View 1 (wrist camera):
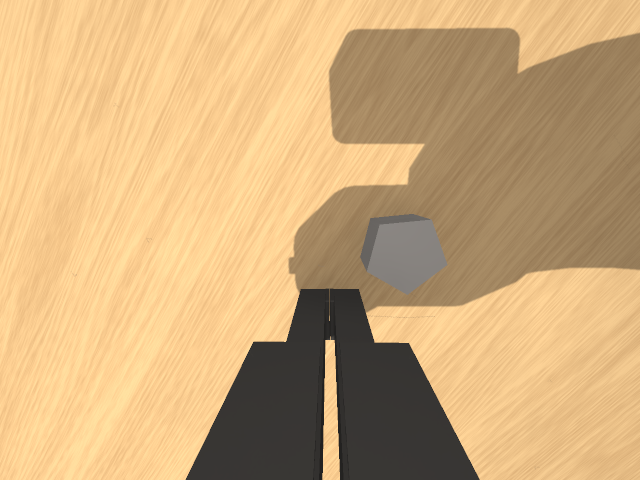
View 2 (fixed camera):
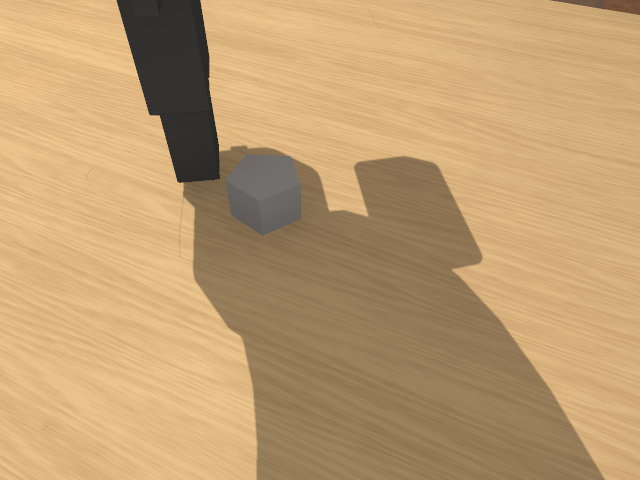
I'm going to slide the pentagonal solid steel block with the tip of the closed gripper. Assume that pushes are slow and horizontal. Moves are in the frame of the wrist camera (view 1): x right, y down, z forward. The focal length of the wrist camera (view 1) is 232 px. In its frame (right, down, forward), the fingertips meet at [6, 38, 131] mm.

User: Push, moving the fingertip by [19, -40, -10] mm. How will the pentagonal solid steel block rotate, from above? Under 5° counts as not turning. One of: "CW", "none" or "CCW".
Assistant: CW
